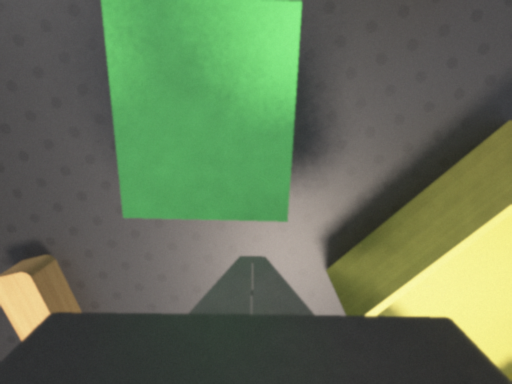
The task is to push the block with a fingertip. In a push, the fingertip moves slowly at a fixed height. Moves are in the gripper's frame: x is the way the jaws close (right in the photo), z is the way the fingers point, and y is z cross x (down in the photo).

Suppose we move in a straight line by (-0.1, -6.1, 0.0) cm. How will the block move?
It slides, and turns counterclockwise by about 10° (seen from above).

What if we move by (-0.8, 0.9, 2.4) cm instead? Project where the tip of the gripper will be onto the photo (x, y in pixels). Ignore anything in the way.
(238, 257)

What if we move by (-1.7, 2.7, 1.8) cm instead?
(223, 288)

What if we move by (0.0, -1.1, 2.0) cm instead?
(252, 228)
